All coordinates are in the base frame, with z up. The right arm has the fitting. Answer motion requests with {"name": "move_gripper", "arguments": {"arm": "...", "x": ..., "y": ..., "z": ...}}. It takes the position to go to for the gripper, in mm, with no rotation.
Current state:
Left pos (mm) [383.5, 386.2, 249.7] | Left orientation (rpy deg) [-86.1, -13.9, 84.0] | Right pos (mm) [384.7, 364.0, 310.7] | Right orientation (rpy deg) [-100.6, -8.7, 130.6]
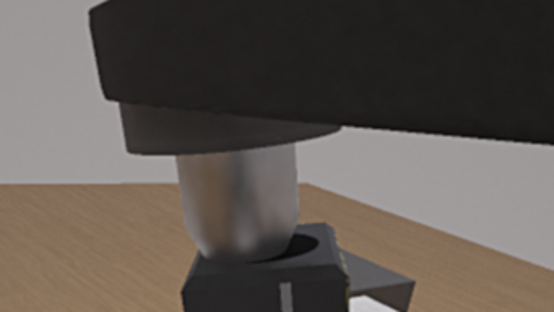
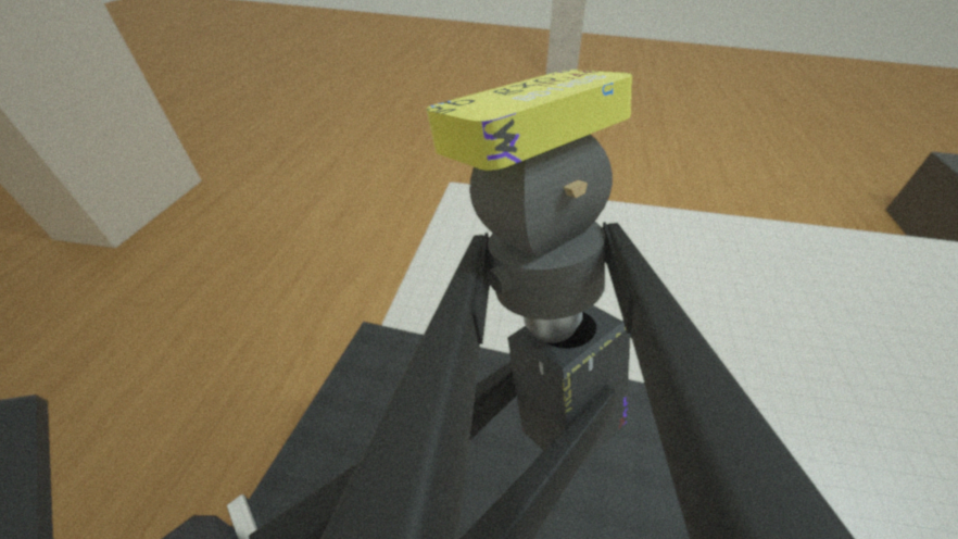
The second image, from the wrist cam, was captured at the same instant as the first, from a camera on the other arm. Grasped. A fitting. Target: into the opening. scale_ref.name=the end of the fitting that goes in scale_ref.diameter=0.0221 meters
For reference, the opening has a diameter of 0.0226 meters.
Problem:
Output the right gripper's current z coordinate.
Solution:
310.7 mm

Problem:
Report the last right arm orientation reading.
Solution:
[-100.6, -8.7, 130.6]
